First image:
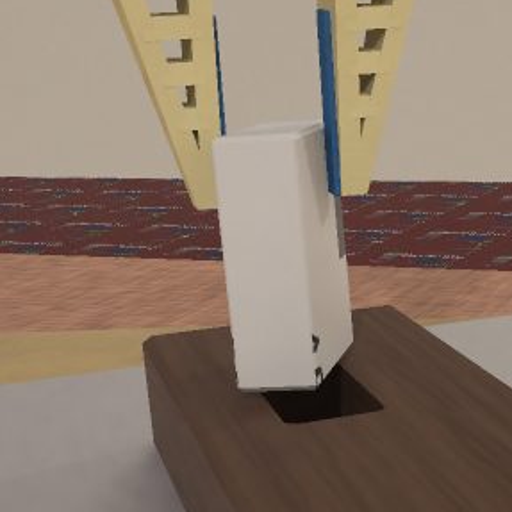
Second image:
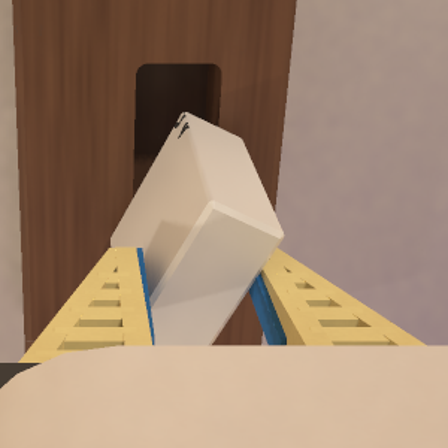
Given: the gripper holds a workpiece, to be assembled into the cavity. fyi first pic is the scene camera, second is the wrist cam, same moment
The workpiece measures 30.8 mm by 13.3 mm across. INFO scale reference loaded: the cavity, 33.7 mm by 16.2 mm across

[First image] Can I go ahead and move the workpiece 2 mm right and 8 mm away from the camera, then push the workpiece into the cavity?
No. That move goes the wrong way. Turn the workpiece 26 deg counterclockwise, as seen from its back end. Shift the workpiece 2 mm right and 8 mm toward the camera. Then slide it straight in.
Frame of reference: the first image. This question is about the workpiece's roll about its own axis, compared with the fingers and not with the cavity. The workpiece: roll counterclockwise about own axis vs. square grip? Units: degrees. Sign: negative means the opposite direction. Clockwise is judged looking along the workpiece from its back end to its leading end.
-26
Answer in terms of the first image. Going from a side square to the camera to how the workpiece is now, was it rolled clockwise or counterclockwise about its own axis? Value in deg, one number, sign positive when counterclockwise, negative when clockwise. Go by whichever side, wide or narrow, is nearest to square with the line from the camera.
-14
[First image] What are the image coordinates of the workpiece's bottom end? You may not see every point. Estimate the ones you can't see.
(299, 367)
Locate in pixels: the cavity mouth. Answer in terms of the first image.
(311, 389)
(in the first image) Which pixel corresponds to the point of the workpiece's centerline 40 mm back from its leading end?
(276, 129)
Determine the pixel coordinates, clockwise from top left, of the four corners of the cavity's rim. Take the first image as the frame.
(242, 370), (332, 357), (388, 409), (286, 425)
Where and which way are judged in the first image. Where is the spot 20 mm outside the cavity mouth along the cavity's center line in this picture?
(301, 270)
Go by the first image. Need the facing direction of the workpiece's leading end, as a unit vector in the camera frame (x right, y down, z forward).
[0.06, 0.97, 0.24]
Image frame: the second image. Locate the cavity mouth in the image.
(175, 148)
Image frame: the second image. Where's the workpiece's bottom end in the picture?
(174, 190)
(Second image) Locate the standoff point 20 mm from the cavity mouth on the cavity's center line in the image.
(186, 188)
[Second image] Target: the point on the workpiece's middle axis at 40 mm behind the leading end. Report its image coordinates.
(198, 296)
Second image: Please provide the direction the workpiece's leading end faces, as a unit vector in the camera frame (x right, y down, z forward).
[-0.01, -0.47, 0.88]
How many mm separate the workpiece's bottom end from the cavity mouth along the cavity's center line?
2 mm
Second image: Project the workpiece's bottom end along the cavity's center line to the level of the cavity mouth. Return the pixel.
(173, 186)
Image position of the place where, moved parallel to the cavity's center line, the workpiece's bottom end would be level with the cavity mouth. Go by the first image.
(300, 376)
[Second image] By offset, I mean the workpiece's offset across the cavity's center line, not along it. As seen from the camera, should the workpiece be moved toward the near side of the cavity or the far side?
near
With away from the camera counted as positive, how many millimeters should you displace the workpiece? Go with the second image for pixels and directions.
-8 mm
